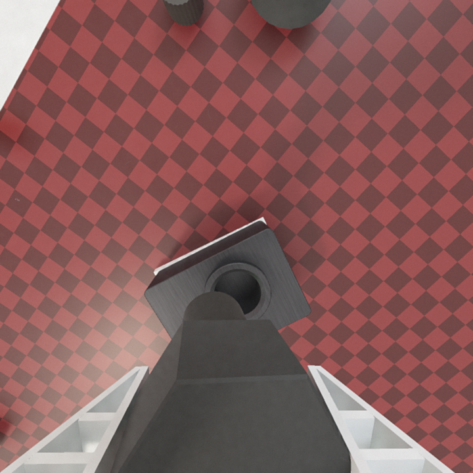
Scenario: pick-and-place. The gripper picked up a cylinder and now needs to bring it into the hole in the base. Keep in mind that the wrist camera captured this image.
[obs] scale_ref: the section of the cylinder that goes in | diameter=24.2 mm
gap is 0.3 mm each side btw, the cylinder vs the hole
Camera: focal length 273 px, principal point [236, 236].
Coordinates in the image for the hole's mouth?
[237, 295]
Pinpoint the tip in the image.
[213, 321]
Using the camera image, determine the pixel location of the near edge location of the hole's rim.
[236, 272]
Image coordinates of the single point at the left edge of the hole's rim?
[213, 297]
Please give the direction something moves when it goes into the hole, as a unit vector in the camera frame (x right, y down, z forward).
[-0.06, -0.20, 0.98]
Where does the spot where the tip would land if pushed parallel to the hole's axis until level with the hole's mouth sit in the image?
[215, 290]
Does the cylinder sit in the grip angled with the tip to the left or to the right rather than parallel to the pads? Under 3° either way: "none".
Left
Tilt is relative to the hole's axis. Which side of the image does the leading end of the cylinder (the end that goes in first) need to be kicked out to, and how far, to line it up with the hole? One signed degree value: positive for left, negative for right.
-5°
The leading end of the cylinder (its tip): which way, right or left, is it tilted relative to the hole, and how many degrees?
Left, 5°
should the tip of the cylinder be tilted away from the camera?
no
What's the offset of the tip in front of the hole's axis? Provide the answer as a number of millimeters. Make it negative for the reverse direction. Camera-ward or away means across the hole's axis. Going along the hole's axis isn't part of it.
+3.6
